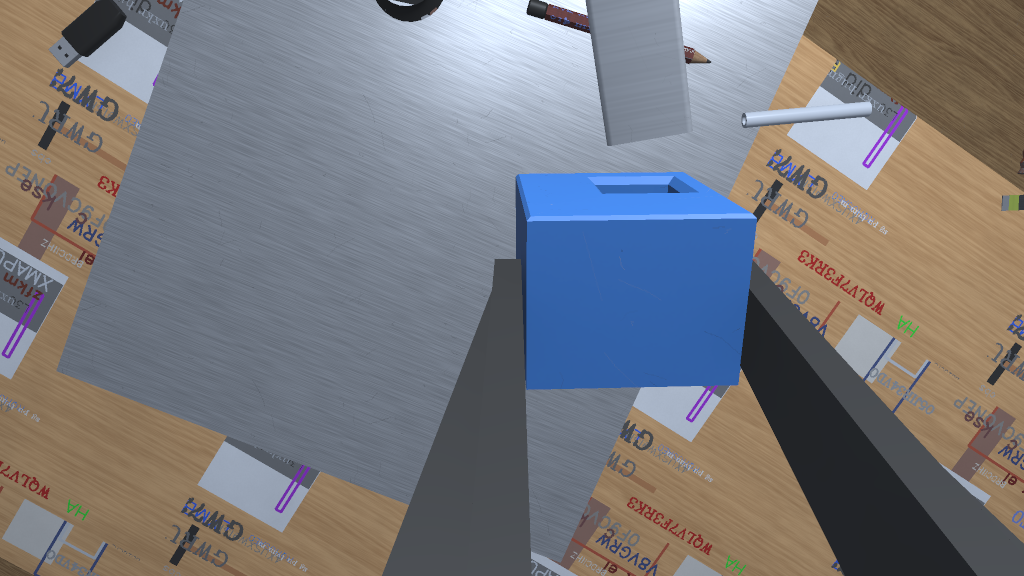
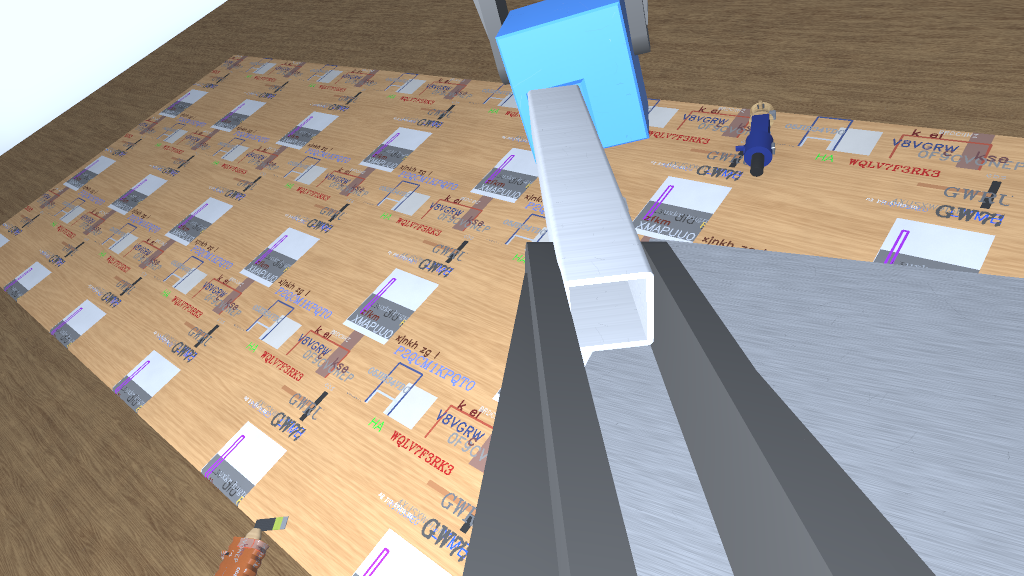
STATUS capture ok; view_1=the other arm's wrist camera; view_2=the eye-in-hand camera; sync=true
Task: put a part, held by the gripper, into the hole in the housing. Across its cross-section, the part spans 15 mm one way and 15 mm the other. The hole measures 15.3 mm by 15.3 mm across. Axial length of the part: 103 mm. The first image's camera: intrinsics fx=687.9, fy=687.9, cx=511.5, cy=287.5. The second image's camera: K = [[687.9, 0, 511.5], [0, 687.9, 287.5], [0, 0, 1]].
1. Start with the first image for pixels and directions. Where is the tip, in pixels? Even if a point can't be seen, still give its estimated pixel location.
[648, 132]
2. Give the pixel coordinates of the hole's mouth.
[640, 184]
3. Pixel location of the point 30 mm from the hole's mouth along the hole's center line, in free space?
[649, 20]
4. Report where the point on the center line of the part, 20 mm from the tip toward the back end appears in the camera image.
[633, 19]
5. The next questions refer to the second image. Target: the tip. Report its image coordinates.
[555, 112]
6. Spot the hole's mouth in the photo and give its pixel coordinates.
[562, 114]
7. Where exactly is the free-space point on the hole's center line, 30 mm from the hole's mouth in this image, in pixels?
[553, 156]
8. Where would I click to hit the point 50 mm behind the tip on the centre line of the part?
[574, 183]
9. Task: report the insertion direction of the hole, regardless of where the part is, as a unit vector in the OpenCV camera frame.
[0.15, -0.59, 0.80]
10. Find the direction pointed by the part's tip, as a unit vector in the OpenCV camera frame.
[-0.03, -0.54, 0.84]
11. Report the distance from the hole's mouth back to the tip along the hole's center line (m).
0.0104 m
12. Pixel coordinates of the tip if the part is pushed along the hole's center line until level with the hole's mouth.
[558, 99]
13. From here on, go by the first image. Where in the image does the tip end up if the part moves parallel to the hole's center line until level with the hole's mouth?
[645, 188]
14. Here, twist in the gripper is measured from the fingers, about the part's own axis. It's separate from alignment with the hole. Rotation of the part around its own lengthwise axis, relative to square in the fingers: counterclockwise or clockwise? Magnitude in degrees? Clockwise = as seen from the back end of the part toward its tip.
counterclockwise, 7 degrees
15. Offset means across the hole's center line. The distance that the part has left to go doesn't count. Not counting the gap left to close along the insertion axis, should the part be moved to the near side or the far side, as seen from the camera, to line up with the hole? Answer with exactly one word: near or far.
far
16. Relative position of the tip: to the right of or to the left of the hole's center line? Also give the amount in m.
right, 0.0010 m
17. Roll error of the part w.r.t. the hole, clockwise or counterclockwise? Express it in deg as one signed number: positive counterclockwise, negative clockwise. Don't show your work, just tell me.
-11
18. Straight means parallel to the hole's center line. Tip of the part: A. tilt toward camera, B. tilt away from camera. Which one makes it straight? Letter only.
A
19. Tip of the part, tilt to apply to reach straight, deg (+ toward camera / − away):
3°
